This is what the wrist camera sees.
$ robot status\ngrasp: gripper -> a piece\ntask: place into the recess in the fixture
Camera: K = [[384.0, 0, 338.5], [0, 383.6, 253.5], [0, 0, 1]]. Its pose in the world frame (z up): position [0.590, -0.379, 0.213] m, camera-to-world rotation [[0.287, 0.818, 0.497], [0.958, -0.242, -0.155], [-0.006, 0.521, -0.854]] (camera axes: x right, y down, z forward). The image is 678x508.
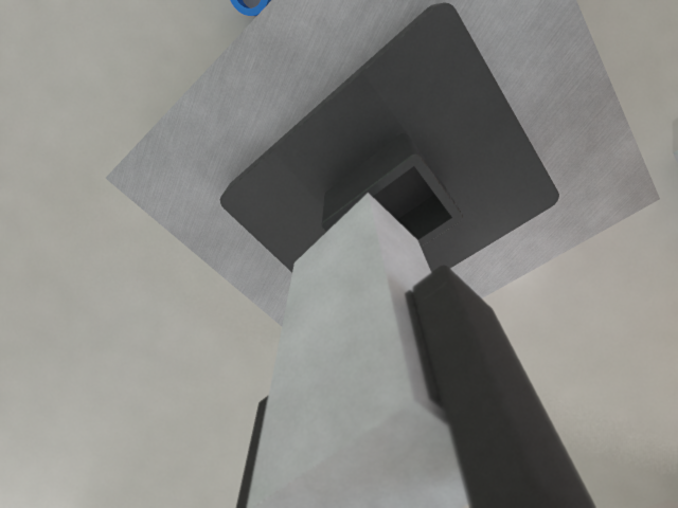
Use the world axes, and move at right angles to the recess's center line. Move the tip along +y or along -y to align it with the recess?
+y
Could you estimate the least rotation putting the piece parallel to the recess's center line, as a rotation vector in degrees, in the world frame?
[2, 3, 0]
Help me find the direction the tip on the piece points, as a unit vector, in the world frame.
[0.05, -0.03, -1.00]
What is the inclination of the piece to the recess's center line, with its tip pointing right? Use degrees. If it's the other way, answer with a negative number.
-1
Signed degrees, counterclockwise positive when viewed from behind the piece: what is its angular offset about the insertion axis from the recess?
+6
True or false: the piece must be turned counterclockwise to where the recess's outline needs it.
False
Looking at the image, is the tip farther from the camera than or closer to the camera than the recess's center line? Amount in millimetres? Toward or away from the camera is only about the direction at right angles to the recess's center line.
Farther, 2 mm
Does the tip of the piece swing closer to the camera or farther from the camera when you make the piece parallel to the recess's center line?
Closer
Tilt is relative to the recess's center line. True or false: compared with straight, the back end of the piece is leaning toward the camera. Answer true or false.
true
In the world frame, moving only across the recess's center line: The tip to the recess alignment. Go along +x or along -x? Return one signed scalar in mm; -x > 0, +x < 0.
0
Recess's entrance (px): (391, 222)
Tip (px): (355, 251)
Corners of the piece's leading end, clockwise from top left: (294, 262), (367, 192), (417, 240), (344, 302)
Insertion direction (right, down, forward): [0.01, -0.52, 0.85]
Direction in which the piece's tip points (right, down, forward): [-0.01, -0.47, 0.88]
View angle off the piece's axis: 28°
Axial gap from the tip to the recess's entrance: 15 mm
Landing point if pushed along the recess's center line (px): (354, 232)
